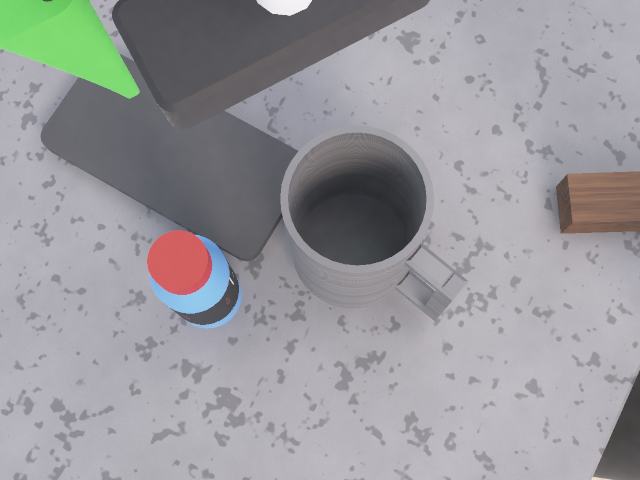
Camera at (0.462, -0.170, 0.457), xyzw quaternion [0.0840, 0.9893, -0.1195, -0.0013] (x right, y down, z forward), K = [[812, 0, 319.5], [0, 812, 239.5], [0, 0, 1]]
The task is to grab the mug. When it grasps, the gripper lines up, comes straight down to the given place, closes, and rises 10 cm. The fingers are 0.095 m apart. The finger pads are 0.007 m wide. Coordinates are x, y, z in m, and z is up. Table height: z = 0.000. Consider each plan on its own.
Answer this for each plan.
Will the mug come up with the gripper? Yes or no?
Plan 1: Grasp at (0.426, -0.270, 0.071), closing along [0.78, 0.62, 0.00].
Yes
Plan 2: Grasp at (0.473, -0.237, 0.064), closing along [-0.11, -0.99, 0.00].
No
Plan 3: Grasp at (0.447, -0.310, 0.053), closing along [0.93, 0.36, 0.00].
No
